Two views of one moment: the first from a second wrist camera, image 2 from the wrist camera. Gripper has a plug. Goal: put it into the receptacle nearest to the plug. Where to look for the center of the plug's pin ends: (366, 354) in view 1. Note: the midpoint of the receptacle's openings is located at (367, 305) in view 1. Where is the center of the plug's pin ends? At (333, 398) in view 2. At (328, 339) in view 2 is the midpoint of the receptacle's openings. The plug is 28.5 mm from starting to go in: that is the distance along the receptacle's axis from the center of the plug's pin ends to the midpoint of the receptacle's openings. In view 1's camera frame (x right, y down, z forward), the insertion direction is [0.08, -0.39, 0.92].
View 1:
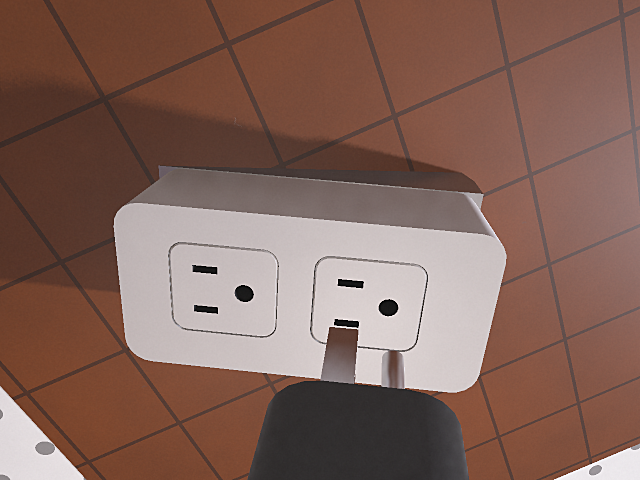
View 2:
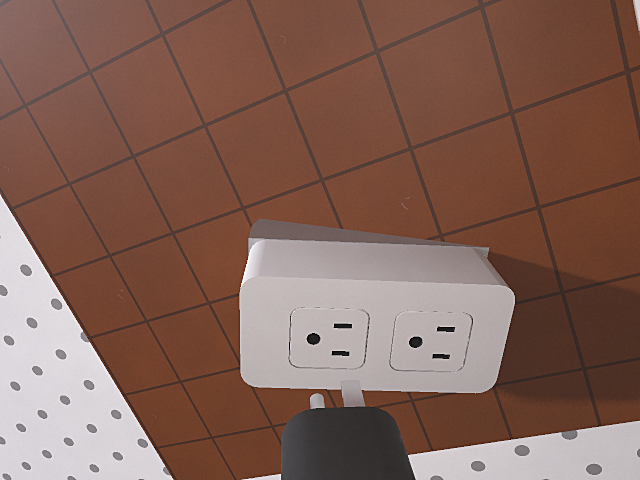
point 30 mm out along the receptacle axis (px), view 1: (368, 375)
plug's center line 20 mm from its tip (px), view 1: (361, 427)
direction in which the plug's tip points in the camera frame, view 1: [0.12, -0.47, 0.87]
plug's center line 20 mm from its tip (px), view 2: (340, 438)
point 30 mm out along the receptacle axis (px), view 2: (332, 391)
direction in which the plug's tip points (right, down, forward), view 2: [-0.07, -0.30, 0.95]
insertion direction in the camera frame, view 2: [-0.02, -0.39, 0.92]
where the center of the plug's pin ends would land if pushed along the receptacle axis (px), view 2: (330, 348)
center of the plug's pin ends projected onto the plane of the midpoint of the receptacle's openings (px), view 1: (365, 291)
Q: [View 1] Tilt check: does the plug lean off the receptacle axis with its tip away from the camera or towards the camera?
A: towards
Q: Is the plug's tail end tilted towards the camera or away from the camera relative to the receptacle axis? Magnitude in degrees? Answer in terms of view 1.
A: 5 degrees away
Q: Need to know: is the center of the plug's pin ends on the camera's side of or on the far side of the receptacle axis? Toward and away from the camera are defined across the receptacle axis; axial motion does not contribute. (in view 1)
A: camera's side
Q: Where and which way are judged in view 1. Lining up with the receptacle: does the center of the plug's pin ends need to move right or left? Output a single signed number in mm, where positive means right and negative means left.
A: 0.5
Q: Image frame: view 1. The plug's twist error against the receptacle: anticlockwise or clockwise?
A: The twist error is anticlockwise.
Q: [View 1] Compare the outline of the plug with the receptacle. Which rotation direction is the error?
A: Counterclockwise
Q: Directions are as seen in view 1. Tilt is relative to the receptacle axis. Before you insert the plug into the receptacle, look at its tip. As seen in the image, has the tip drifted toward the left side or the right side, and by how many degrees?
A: The right side, 3 degrees
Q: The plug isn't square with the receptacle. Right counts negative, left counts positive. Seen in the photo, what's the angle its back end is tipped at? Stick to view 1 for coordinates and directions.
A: 3°
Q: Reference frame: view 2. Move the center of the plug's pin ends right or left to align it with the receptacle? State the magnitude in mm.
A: 0.4 mm left
